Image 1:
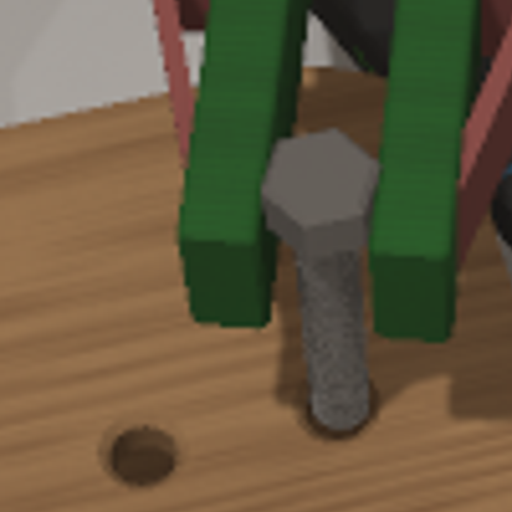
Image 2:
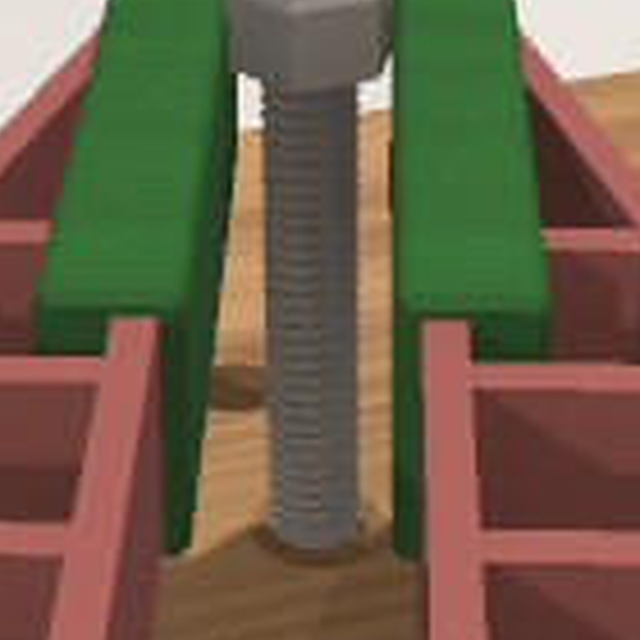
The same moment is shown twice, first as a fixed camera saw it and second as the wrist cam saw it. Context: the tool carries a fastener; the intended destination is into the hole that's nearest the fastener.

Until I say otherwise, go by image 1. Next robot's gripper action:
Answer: It's lined up and straight, so guide it straight in.
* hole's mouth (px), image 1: (337, 405)
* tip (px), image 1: (340, 404)
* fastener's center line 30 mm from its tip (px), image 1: (321, 191)
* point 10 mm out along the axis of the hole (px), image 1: (330, 339)
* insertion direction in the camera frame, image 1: [-0.05, 0.38, 0.92]
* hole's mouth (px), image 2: (318, 525)
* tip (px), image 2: (313, 522)
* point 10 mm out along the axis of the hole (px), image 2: (318, 364)
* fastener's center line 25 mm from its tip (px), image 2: (310, 100)
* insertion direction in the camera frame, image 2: [0.00, 0.93, 0.37]
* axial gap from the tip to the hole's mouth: 0.2 mm
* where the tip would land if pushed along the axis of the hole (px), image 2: (313, 525)
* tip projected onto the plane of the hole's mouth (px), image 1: (340, 405)
